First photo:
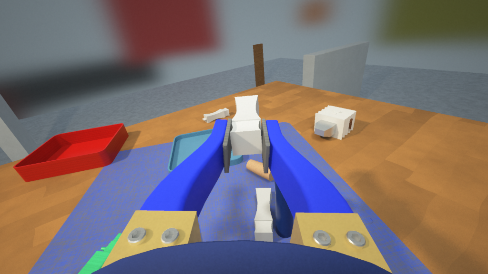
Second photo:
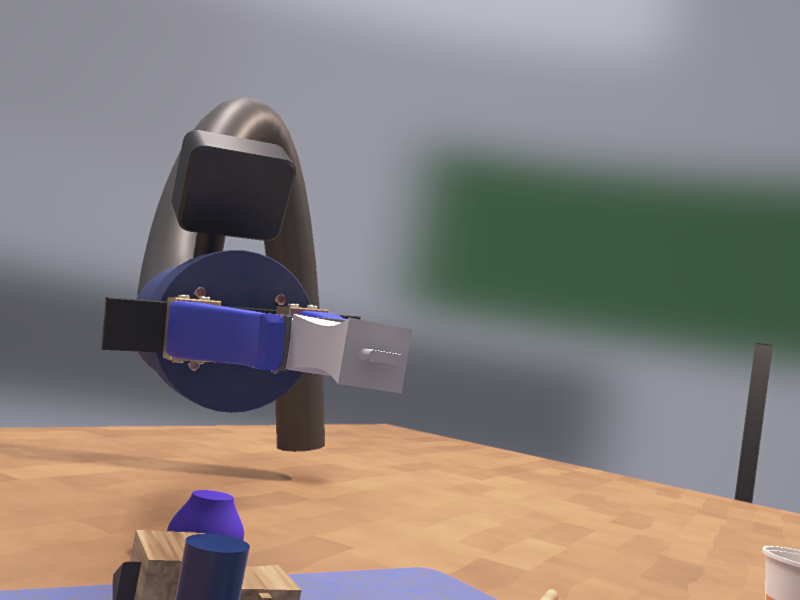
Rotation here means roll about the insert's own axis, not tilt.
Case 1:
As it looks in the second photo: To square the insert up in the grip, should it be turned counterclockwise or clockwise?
counterclockwise
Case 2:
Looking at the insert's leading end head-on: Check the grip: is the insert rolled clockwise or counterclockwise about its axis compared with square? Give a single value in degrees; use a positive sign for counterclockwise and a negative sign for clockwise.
-6
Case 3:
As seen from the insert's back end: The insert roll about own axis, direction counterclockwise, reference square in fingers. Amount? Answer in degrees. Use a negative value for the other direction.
6
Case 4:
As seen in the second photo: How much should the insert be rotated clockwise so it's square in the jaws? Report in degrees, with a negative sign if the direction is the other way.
-6
